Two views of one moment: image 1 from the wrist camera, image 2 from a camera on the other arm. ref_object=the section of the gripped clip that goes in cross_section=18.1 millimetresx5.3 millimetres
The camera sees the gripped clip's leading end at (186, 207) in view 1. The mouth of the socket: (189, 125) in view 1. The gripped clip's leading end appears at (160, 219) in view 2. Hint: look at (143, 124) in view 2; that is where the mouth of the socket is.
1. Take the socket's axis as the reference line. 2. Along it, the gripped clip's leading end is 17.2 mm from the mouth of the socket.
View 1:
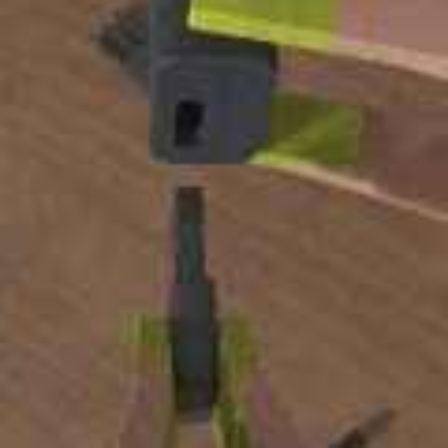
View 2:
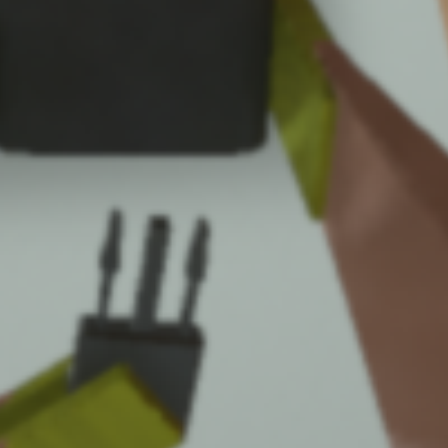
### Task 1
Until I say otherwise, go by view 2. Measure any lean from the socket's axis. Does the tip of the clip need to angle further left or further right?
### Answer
Further left
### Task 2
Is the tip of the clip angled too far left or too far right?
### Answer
Too far right
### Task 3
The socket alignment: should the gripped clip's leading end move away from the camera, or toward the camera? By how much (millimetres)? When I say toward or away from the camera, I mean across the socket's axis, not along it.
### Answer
toward, 1.1 mm
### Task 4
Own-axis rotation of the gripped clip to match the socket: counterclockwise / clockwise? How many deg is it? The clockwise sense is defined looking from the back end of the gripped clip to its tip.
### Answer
0°
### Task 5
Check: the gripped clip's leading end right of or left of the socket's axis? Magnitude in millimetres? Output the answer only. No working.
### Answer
right, 3.1 mm
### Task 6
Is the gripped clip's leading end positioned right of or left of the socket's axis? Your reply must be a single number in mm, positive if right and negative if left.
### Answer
+3.1
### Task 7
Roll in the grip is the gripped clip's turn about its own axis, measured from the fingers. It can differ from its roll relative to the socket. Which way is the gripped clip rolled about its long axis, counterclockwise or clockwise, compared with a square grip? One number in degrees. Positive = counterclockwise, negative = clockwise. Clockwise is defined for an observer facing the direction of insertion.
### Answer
0
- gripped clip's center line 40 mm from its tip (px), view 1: (192, 396)
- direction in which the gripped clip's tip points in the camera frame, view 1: [-0.01, -0.87, 0.50]
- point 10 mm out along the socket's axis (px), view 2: (142, 181)
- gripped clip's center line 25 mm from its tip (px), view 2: (138, 347)
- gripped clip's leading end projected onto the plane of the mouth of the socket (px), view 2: (163, 122)
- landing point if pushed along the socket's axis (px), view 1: (185, 132)
